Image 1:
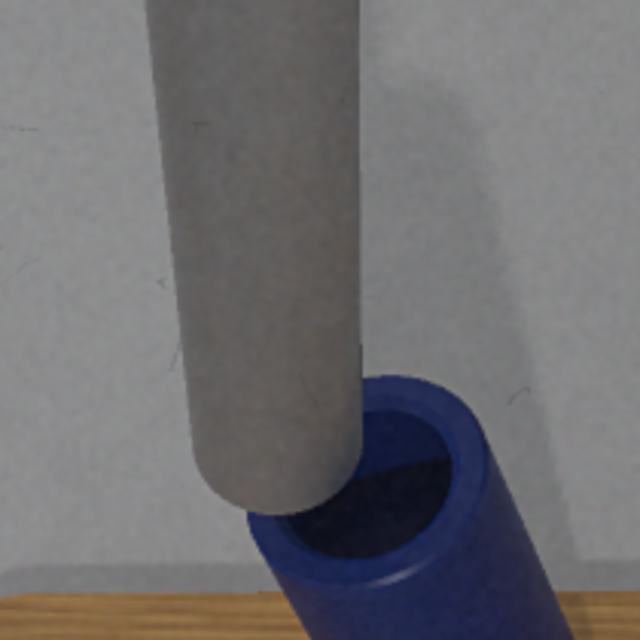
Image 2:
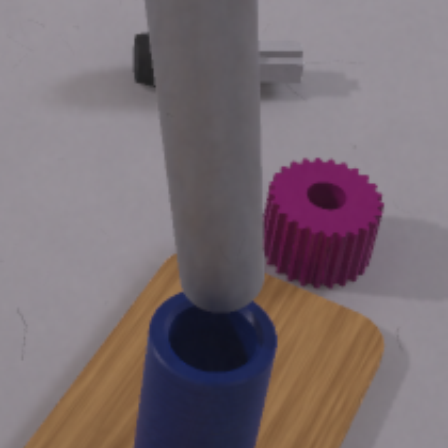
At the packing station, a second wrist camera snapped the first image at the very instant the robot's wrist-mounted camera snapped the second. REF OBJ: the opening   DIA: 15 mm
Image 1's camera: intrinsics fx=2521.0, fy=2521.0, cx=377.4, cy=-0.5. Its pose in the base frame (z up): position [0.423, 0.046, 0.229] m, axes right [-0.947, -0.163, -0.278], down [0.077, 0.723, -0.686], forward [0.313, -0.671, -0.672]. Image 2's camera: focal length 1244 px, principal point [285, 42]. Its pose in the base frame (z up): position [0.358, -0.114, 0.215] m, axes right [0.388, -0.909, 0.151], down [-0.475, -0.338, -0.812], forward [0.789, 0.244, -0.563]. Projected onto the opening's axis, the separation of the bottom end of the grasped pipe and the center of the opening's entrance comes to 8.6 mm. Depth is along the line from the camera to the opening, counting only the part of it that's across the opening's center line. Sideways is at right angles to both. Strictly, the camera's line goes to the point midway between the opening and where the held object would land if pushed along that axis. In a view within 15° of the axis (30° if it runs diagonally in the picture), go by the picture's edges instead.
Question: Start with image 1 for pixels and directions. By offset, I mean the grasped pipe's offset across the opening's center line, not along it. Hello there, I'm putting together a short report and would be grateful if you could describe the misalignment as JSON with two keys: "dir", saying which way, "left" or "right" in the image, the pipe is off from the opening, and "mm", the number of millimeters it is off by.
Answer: {"dir": "left", "mm": 5.0}
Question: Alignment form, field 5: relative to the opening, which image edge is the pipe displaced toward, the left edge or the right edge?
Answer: Left edge
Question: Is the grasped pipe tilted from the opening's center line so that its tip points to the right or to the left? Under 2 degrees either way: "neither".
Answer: left
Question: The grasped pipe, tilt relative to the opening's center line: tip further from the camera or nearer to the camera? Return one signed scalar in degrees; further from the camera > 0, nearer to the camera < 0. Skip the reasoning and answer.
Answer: 11
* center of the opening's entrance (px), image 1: [364, 476]
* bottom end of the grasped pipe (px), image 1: [277, 439]
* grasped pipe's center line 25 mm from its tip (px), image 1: [267, 266]
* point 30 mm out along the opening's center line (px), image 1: [255, 259]
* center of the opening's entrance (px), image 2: [213, 333]
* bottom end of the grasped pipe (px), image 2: [222, 274]
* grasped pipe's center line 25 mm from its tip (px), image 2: [215, 190]
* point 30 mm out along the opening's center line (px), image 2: [236, 200]
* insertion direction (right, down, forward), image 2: [-0.15, 0.81, 0.56]
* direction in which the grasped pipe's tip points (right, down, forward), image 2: [0.00, 0.65, 0.76]
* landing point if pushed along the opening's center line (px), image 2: [216, 310]
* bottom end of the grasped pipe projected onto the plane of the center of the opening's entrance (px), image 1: [308, 496]
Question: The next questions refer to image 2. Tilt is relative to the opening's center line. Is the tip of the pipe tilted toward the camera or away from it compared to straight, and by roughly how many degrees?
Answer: Away from the camera, 15°
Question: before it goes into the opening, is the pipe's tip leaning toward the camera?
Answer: no
